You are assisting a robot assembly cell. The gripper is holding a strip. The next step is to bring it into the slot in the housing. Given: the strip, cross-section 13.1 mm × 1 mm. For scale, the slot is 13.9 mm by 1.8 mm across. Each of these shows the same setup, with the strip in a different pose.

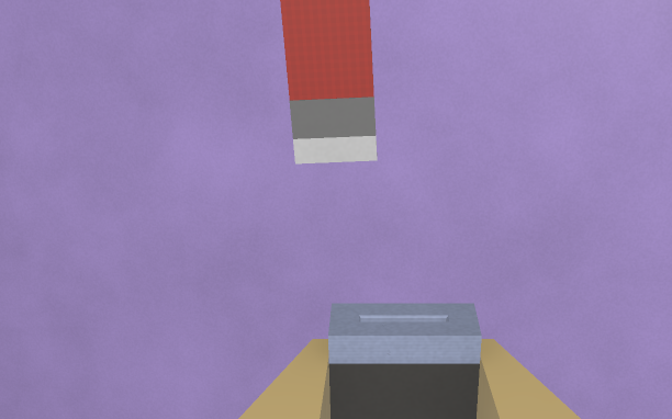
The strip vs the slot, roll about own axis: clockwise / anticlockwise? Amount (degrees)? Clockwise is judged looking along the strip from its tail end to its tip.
Clockwise, 1°
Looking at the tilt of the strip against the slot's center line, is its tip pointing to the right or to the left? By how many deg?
Right, 3°
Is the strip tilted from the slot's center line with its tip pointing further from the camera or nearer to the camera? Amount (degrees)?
0°
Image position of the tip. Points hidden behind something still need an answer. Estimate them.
(336, 161)

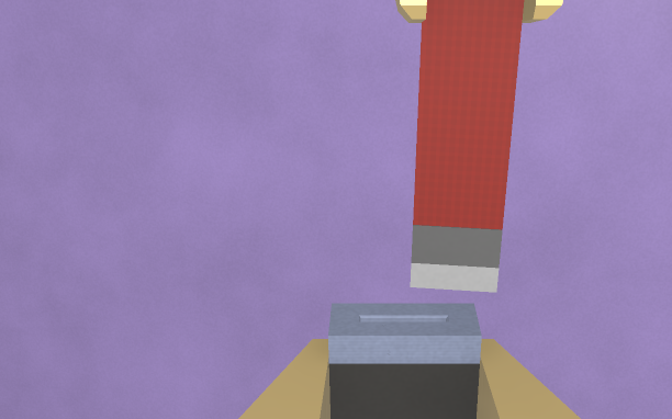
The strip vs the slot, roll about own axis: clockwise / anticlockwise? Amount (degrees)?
Clockwise, 6°
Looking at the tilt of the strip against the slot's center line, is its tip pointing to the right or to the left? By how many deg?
Left, 1°
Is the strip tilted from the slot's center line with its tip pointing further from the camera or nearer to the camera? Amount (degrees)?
0°
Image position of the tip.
(453, 288)

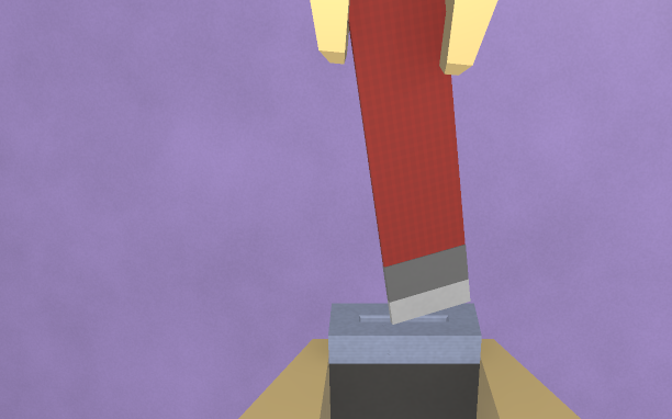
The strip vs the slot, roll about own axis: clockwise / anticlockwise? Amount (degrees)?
Anticlockwise, 19°
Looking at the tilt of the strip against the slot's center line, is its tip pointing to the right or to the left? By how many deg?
Right, 7°
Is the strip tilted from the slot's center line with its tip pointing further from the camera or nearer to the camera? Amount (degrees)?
Further, 6°
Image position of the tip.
(430, 311)

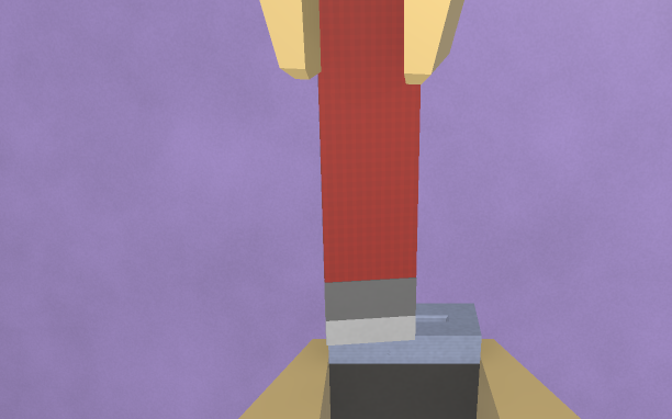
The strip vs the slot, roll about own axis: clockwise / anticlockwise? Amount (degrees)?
Anticlockwise, 8°
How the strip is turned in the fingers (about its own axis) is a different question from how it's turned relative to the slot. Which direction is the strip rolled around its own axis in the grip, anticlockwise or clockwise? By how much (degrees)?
Anticlockwise, 21°
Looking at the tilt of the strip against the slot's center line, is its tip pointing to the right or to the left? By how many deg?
0°
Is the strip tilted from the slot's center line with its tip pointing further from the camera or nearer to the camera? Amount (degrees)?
0°
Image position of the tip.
(370, 341)

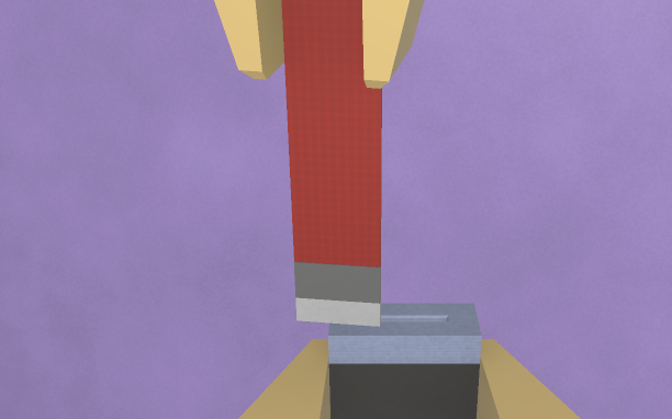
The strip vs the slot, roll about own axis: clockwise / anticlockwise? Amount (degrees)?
Clockwise, 8°
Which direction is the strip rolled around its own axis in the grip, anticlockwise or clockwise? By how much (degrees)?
Anticlockwise, 5°
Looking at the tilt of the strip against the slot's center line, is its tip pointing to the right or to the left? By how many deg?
0°
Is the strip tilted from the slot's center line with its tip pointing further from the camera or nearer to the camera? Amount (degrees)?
Further, 2°
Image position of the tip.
(338, 322)

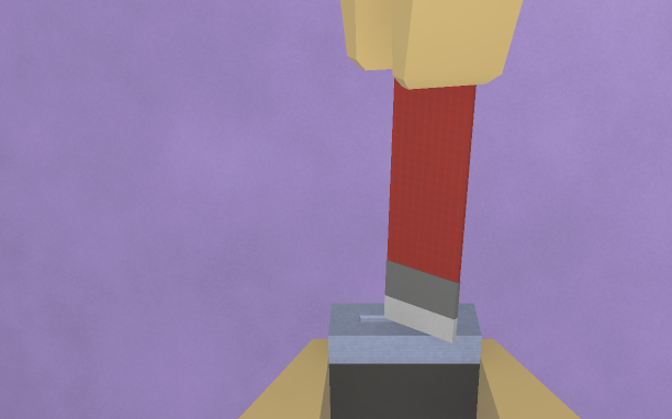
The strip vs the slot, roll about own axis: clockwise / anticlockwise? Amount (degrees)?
Clockwise, 38°
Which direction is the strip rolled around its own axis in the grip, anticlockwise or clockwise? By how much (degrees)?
Anticlockwise, 27°
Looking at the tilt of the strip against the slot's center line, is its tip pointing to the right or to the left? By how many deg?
Left, 2°
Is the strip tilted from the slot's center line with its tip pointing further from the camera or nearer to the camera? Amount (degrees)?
0°
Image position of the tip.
(418, 329)

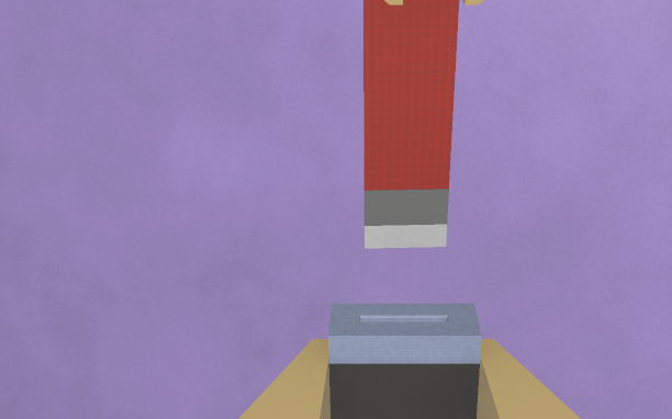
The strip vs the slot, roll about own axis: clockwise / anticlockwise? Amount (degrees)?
Anticlockwise, 3°
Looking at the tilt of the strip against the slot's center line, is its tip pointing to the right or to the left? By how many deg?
0°
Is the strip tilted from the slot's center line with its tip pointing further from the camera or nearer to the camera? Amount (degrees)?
Further, 6°
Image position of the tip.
(405, 246)

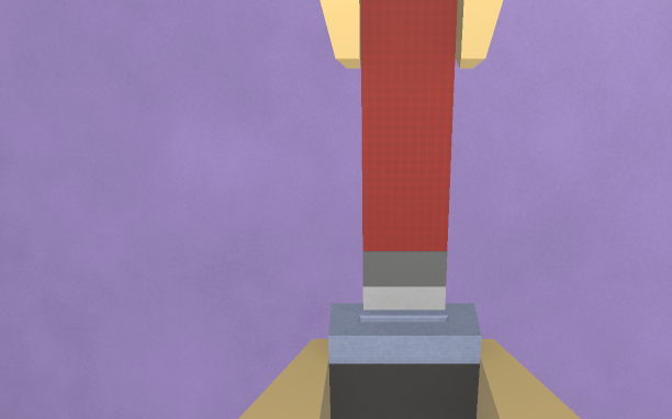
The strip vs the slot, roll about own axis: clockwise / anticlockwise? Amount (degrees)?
0°
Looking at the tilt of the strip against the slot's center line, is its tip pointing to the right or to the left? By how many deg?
0°
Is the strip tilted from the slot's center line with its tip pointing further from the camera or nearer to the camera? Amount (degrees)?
0°
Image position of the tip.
(404, 308)
